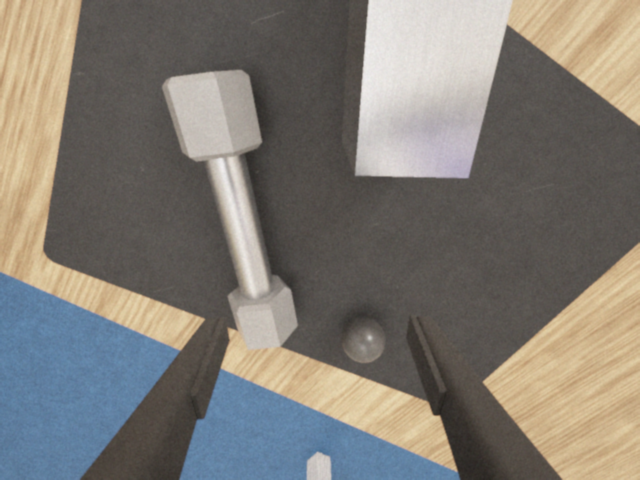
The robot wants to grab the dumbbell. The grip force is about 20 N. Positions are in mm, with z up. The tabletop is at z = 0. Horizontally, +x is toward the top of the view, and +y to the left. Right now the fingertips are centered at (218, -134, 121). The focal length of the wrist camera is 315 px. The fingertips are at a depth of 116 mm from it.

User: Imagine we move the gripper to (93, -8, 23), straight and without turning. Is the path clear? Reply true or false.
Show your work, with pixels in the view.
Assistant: Path of the gripper's tip: (318, 327) to (164, 359)
Height above the table: 121 mm to 23 mm
Nothing is in the way.
Answer: true
